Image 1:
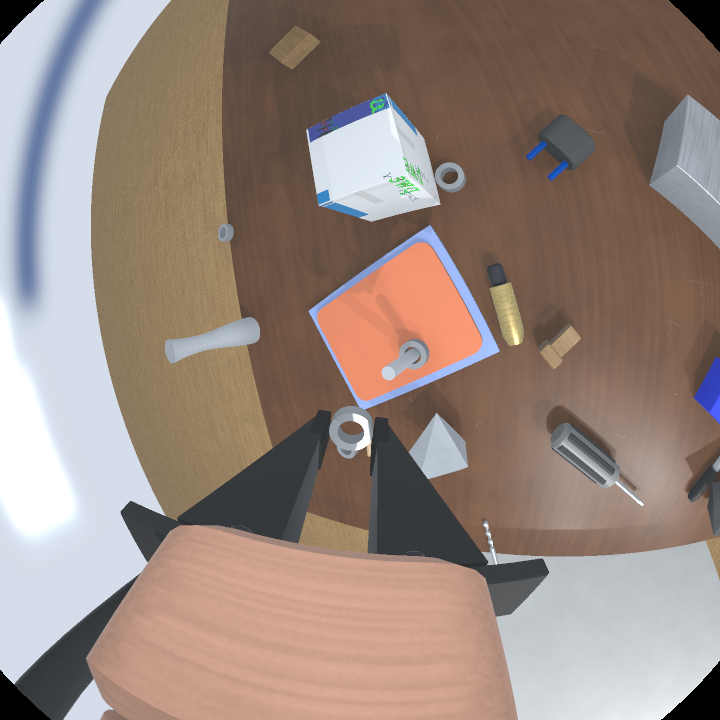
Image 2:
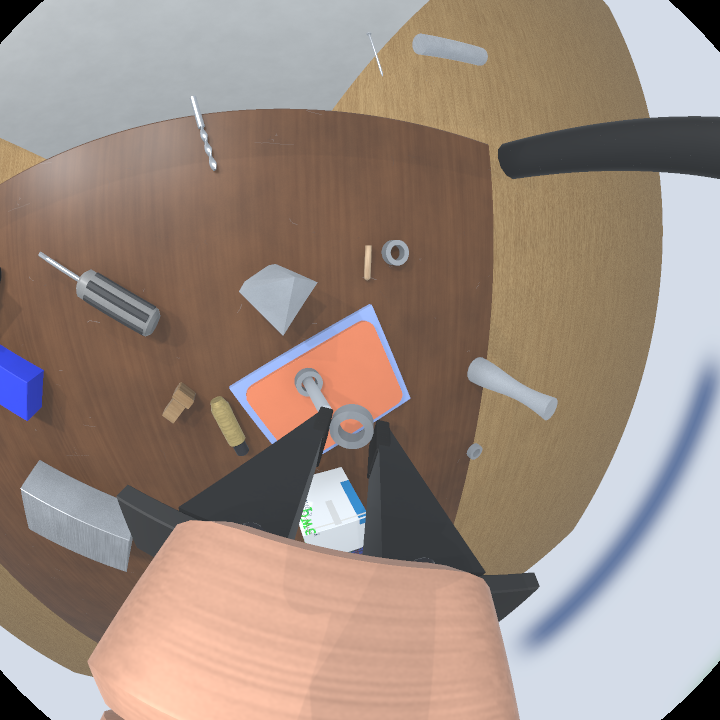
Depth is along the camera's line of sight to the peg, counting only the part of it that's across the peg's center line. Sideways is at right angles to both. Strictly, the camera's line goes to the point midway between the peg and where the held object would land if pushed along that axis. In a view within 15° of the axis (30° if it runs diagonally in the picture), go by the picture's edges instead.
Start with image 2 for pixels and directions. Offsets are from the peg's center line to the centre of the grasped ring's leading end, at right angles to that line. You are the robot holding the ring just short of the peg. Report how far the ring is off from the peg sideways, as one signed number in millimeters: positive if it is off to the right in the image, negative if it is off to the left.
+9.2 mm
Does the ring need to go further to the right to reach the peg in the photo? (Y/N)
N
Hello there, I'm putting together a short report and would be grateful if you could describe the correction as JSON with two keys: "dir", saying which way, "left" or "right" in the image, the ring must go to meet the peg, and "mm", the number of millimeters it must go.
{"dir": "left", "mm": 9.2}
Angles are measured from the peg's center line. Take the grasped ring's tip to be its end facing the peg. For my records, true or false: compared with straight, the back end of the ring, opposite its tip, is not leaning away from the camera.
True
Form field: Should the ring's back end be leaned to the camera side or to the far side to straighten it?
The back end should be leaned 15° to the far side.
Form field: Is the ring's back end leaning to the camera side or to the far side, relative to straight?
The back end leans 15° to the camera side.
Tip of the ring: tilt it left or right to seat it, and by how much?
Left by 21°
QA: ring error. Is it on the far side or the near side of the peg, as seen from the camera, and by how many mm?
Near side, 11.4 mm
